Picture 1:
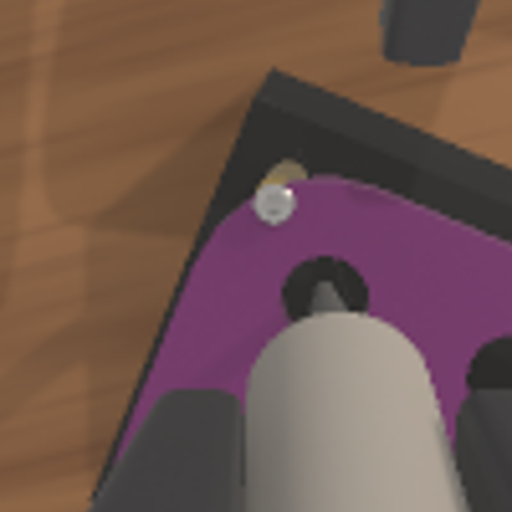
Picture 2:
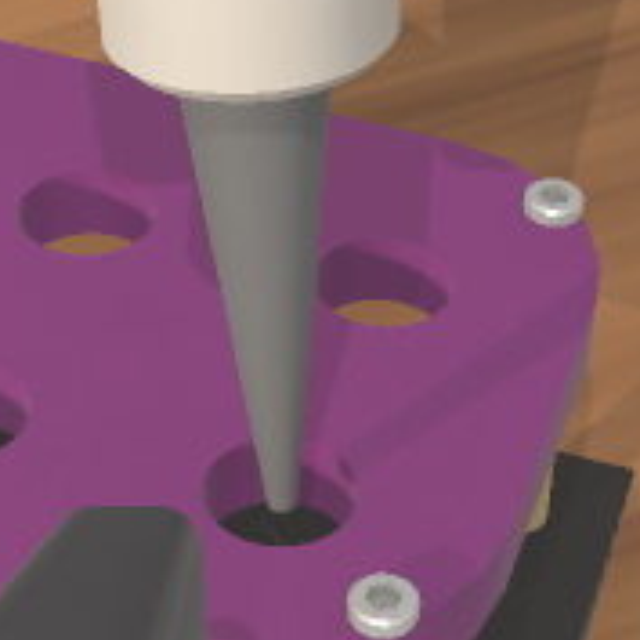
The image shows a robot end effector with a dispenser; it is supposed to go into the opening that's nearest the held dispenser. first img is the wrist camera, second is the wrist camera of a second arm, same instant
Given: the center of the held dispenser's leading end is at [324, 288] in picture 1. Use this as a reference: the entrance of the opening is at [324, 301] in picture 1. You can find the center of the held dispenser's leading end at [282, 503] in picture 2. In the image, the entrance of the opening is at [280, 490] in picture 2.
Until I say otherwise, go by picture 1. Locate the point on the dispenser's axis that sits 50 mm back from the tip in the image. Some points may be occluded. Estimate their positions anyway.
[350, 487]
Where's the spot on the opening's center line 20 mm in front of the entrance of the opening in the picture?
[320, 334]
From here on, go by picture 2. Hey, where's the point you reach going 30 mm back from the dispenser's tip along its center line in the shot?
[253, 65]
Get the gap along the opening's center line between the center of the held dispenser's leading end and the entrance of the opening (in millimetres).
0 mm
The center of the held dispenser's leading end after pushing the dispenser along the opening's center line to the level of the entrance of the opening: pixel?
[282, 507]
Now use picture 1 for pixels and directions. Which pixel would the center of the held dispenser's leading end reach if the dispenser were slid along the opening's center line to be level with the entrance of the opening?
[324, 287]
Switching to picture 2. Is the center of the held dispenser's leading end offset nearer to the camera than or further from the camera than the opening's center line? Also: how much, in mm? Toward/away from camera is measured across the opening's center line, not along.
nearer, 1 mm
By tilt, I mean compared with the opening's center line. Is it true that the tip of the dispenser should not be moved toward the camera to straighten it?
Yes
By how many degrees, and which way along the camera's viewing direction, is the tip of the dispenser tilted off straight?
9° toward the camera
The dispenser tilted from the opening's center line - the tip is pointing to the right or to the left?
right
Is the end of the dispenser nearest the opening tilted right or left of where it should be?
right
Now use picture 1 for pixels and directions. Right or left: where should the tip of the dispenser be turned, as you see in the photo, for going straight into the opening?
right
